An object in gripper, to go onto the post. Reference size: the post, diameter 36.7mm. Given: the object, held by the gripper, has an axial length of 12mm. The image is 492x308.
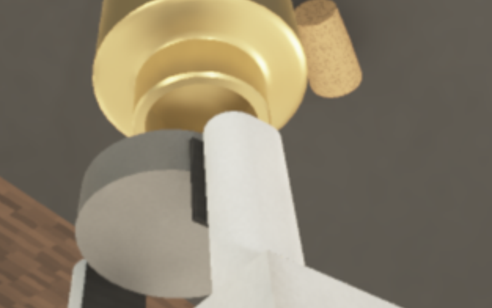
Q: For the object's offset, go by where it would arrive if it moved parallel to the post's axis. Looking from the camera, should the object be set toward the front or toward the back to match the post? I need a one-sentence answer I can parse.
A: It should be set toward the back.
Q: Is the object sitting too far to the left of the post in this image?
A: Yes
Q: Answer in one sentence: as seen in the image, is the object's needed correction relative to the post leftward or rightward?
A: Its needed correction is rightward.
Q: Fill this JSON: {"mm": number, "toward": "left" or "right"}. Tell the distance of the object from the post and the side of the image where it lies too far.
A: {"mm": 7, "toward": "left"}
